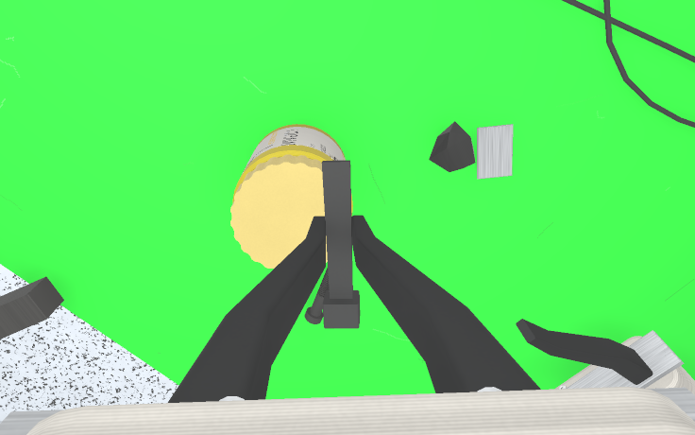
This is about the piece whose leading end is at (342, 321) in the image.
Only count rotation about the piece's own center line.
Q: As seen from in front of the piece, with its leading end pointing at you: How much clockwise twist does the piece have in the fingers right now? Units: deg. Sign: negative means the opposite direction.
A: -6
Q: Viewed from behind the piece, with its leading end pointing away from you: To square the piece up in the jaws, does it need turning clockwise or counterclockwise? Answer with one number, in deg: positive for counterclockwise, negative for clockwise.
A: 6
